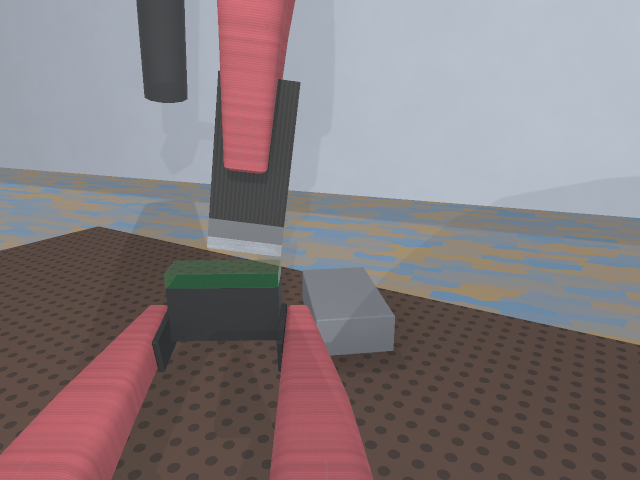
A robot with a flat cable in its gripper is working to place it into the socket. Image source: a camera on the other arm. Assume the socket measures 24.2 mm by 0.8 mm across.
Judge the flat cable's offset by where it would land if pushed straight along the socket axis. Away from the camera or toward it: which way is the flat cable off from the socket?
away
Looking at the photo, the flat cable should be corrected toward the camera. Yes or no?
Yes
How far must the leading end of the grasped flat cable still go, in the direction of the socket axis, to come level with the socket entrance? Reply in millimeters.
3 mm
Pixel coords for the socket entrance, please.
(224, 266)
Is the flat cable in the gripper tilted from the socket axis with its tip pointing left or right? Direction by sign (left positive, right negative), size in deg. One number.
8
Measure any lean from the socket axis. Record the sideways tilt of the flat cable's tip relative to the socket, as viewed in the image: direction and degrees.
Left, 8°
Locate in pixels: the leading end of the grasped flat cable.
(244, 252)
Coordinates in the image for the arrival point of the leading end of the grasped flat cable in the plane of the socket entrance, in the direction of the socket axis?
(244, 262)
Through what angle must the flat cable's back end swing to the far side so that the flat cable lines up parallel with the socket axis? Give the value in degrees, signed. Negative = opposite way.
0
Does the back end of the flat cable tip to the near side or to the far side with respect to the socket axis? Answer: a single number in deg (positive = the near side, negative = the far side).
0
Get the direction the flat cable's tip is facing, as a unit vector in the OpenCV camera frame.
[-0.13, 0.95, 0.29]
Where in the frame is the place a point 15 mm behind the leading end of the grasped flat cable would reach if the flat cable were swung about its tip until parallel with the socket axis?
(241, 207)
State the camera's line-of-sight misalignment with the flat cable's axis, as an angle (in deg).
71
